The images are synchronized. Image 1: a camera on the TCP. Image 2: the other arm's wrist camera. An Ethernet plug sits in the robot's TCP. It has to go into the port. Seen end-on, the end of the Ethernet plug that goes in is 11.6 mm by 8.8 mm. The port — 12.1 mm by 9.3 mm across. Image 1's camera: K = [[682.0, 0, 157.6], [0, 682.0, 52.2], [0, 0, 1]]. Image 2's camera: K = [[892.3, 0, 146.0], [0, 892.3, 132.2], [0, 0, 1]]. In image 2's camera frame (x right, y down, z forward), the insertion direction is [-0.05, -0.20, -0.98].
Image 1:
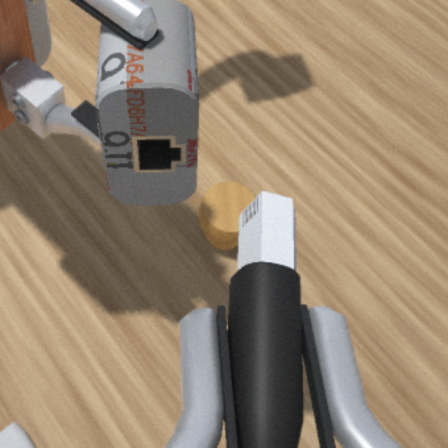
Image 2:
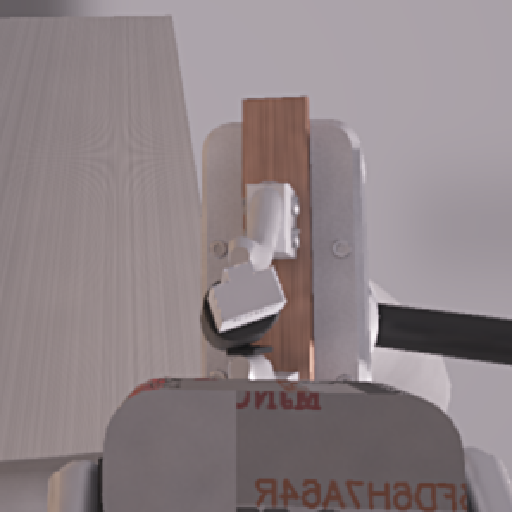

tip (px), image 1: (265, 206)
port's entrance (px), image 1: (154, 154)
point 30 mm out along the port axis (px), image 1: (155, 290)
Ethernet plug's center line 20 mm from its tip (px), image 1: (264, 302)
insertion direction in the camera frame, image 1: [-0.01, -0.75, 0.66]
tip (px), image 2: (248, 294)
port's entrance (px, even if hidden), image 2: (263, 441)
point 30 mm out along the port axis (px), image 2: (251, 419)
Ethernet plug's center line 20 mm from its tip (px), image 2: (240, 308)
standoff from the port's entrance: 12.1 mm
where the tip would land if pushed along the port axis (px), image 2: (252, 292)
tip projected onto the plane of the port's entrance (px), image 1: (259, 156)

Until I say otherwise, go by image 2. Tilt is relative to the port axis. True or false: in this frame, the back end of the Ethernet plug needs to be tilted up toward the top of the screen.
True

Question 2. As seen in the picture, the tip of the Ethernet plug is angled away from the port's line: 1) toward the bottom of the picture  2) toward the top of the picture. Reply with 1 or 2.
2

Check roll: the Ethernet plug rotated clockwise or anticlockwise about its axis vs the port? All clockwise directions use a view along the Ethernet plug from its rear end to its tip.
clockwise

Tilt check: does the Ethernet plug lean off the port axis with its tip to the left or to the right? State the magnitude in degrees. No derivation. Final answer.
1° right

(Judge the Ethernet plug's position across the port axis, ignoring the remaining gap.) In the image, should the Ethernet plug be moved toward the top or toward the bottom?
Bottom

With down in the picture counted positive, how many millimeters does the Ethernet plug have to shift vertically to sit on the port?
22.8 mm

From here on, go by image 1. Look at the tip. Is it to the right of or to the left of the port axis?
right

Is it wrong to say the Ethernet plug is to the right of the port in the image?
No
